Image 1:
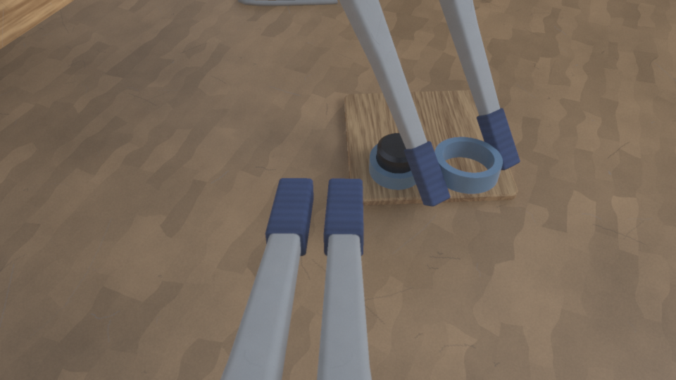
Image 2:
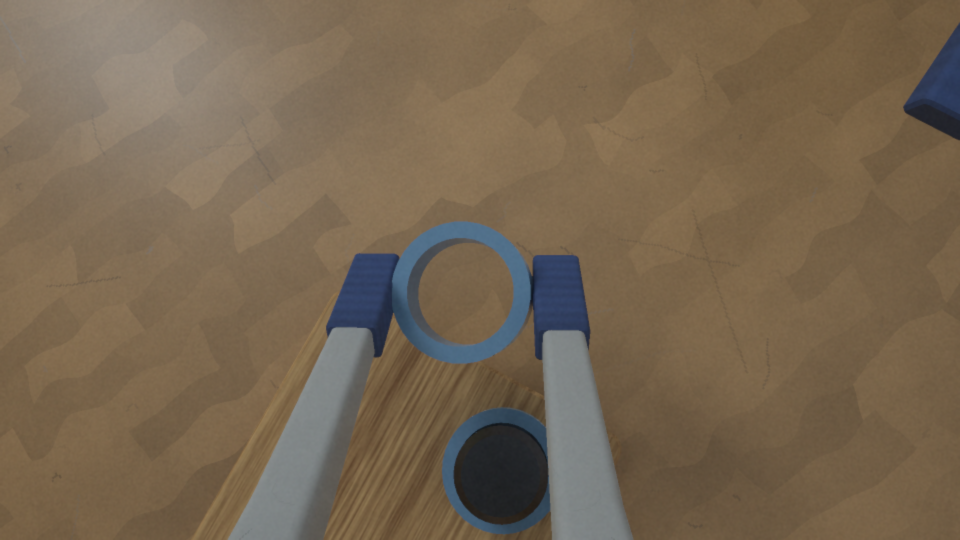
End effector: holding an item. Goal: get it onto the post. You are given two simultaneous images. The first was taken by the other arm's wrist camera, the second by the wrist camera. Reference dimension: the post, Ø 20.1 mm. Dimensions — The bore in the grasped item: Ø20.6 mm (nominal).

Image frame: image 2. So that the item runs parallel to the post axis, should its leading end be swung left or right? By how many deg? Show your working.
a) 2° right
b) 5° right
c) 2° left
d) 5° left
Leading end at (467, 293)
10 mm back along its center line: (458, 291)
If it were straight, that would be at (462, 285)
The difference has a component of 4.8 px left
At about 5.34 px/mm, that's 4.8 / 5.34 = 0.9 mm
Its back end leans asin(0.9 / 10) = 5° that way, so its leading end points right
Answer: d
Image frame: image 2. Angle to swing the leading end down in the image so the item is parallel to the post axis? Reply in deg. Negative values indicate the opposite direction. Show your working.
Leading end at (467, 293)
10 mm back along its center line: (458, 291)
If it were straight, that would be at (462, 285)
The difference has a component of 5.9 px down in the image
At about 5.31 px/mm, that's 5.9 / 5.31 = 1.1 mm
Its back end leans asin(1.1 / 10) = 6° that way, so its leading end points up in the image
Answer: 6
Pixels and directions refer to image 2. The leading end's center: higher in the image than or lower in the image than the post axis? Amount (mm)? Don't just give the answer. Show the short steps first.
Leading end at (467, 293), post at (500, 475)
Gap along the axis ≈ 11.8 mm
Pushed straight on, it lands at (472, 301)
Its miss has a component of 174.3 px up in the image
Scale that way ≈ 4.75 px/mm
Offset = 174.3 / 4.75 = 36.7 mm
Answer: Higher, 36.7 mm
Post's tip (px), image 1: (398, 144)
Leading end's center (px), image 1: (464, 172)
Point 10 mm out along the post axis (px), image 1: (400, 129)
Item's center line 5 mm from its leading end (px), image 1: (466, 163)
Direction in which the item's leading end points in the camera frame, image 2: [0.15, 0.07, 0.99]
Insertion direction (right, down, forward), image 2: [0.06, 0.19, 0.98]
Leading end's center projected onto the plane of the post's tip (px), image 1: (459, 191)
